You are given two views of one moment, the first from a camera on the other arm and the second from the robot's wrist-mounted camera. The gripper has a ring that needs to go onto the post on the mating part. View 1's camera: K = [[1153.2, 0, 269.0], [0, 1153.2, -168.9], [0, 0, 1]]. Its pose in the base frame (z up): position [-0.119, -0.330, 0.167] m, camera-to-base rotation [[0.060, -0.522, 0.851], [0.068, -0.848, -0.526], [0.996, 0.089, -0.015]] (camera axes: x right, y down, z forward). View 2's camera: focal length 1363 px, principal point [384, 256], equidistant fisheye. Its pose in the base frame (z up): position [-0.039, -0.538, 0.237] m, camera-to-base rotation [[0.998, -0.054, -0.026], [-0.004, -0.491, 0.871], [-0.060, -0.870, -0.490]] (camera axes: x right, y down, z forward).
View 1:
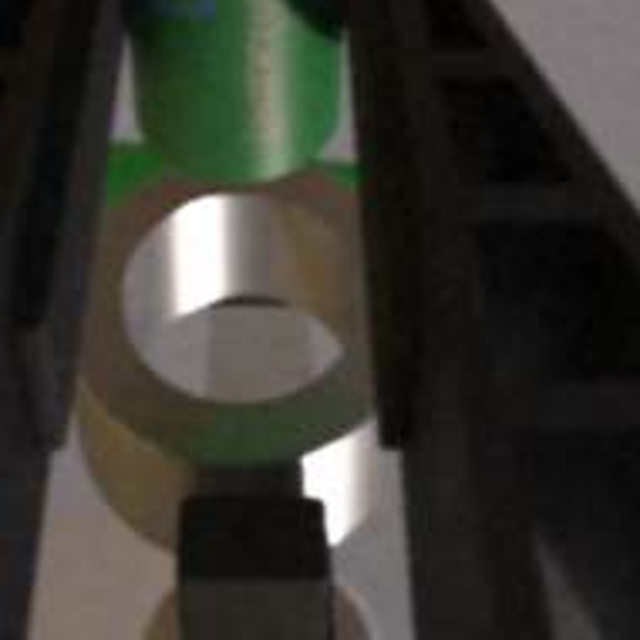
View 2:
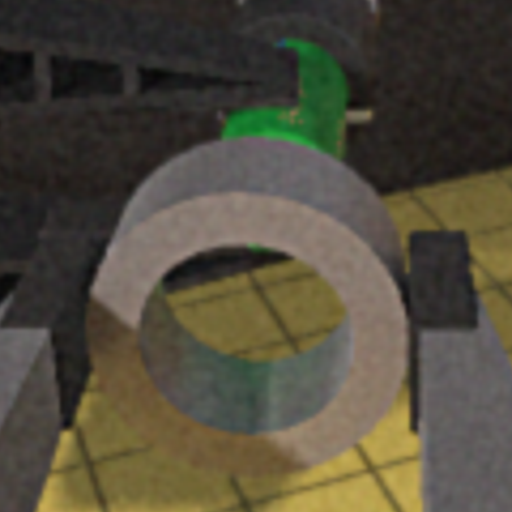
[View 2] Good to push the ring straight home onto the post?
Yes. It's lined up and straight, so guide it straight on.
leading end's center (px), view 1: [241, 289]
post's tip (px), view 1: [238, 102]
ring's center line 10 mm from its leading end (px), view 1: [243, 360]
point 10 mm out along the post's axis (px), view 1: [239, 192]
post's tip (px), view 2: [273, 192]
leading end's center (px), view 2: [258, 274]
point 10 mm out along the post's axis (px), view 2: [267, 226]
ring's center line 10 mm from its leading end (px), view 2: [249, 319]
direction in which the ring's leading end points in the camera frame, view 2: [0.00, -0.43, 0.90]
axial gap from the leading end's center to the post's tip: 22.1 mm
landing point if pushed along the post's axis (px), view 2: [273, 192]
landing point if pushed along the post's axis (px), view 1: [238, 102]
